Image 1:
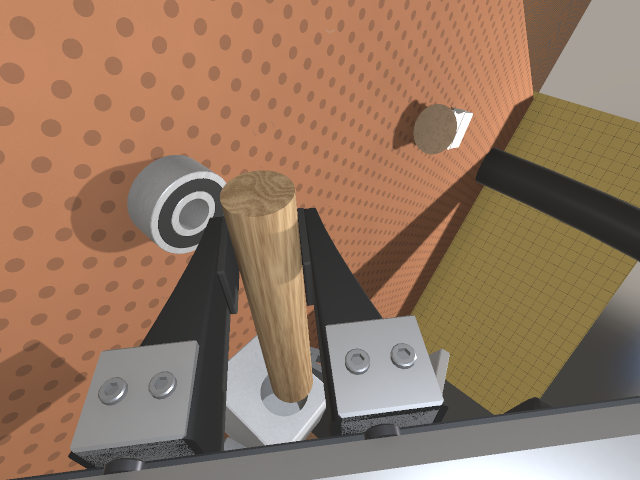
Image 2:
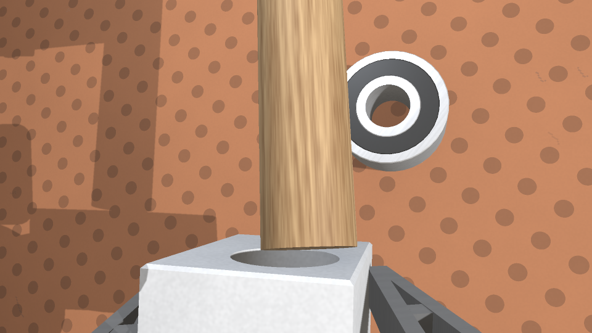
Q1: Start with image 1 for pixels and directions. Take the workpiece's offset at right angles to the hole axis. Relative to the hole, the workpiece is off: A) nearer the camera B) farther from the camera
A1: B
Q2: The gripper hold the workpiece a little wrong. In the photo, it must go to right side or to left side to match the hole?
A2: Left side
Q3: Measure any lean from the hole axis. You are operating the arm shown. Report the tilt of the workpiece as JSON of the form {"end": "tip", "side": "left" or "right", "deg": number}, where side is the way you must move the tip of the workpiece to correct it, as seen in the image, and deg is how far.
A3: {"end": "tip", "side": "left", "deg": 11}
